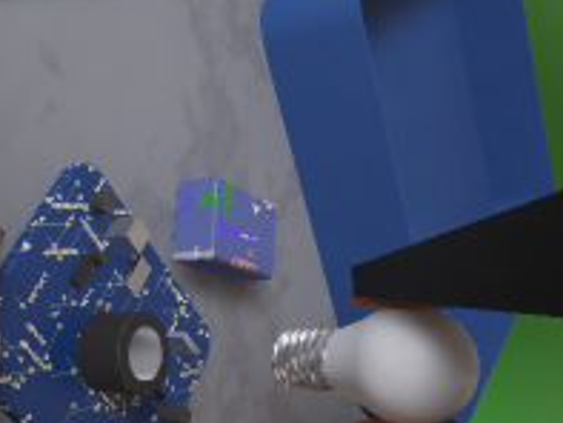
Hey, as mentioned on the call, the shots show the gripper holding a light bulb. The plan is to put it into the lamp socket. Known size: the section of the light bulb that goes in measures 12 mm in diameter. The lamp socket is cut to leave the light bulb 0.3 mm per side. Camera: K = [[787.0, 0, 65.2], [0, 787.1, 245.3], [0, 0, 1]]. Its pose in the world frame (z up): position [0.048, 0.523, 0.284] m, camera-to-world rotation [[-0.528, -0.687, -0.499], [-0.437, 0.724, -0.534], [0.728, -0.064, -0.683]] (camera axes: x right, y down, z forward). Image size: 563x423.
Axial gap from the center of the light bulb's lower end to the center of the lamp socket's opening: 37 mm

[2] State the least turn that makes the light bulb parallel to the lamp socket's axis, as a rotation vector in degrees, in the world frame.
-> [4, -6, 0]
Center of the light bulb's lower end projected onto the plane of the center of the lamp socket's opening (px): (142, 353)

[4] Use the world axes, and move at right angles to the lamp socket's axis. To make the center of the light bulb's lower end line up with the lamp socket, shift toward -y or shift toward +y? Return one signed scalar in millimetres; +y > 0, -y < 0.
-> -1
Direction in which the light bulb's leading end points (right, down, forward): [-0.64, 0.08, 0.77]

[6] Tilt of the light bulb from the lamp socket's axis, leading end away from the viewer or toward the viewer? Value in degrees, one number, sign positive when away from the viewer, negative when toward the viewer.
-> 7

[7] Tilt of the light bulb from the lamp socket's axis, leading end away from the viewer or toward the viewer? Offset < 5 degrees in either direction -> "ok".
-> Away
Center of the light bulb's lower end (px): (288, 359)
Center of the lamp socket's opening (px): (145, 353)
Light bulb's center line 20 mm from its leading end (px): (381, 362)
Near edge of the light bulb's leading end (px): (270, 358)
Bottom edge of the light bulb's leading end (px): (287, 387)

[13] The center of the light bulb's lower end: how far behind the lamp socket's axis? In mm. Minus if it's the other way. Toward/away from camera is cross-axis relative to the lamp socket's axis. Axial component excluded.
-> -1
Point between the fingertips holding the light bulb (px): (372, 360)
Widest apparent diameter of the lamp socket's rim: 54 px
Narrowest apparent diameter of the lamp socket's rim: 33 px

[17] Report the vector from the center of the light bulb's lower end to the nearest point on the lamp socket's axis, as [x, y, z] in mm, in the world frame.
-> [-0.9, -0.7, 0.0]
